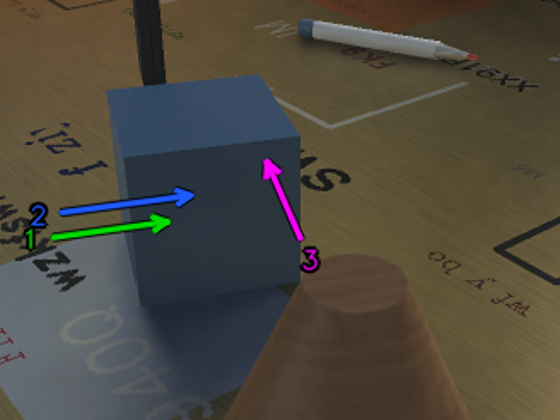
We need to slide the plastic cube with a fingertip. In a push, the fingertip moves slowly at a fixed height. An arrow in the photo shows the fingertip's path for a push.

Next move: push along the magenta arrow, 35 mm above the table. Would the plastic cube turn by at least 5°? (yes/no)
yes
